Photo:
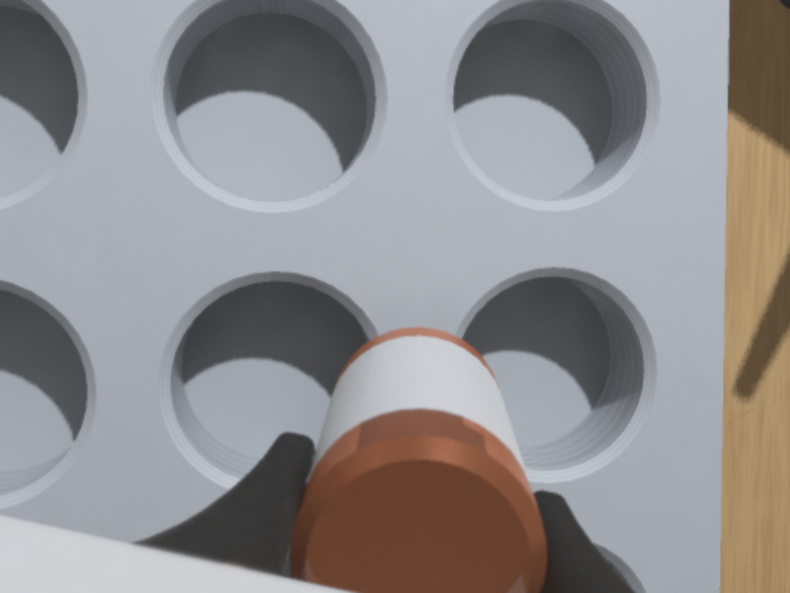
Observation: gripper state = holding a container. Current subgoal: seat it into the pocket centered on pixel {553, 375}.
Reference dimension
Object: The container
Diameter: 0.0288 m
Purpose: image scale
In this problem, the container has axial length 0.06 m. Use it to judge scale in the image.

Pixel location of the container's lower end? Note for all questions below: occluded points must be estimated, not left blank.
(416, 406)
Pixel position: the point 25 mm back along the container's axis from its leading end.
(417, 456)
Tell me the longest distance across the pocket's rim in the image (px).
198
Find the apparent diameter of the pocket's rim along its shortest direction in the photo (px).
189
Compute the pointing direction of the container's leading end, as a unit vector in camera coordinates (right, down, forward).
[-0.03, -0.16, 0.99]
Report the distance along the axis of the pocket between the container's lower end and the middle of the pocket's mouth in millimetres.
4.4 mm
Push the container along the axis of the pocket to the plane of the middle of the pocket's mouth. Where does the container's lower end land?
(413, 401)
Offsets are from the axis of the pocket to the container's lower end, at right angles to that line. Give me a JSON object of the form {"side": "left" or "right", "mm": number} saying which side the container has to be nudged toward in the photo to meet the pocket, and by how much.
{"side": "right", "mm": 25.4}
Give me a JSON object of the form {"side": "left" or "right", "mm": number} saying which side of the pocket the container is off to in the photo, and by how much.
{"side": "left", "mm": 25.4}
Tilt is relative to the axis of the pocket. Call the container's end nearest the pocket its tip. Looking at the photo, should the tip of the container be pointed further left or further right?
It should be pointed further left.
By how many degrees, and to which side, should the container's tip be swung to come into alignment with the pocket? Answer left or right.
8 degrees, left
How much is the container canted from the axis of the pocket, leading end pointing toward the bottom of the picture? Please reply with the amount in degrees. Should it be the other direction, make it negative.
-5
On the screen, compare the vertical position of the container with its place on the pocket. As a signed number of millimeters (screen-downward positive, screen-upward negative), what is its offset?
+3.8 mm
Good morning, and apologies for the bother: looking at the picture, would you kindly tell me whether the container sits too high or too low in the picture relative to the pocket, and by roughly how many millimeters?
Too low, by 3.8 mm
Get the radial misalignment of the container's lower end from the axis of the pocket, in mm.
25.7
